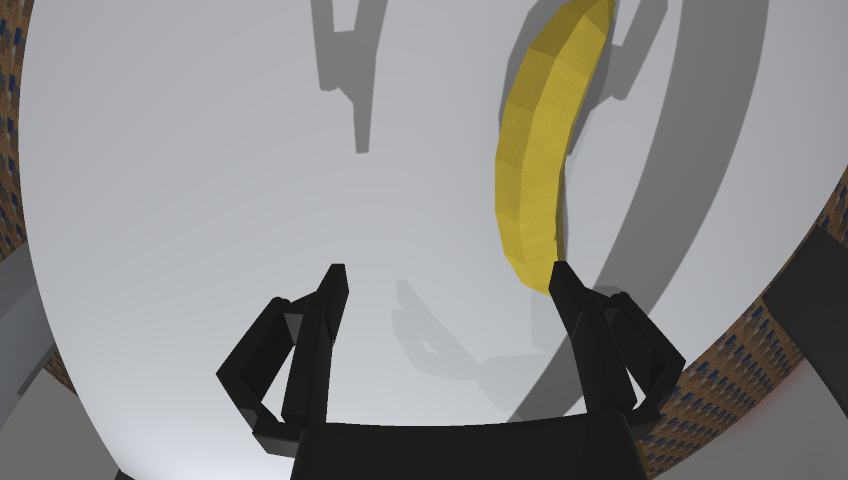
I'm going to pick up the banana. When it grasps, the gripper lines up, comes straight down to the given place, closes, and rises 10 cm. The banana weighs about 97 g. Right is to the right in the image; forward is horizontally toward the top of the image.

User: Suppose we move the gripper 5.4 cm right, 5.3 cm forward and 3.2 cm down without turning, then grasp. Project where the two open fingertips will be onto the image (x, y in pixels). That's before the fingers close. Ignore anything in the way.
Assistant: [468, 140] and [641, 150]

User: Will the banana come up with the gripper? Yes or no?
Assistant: Yes
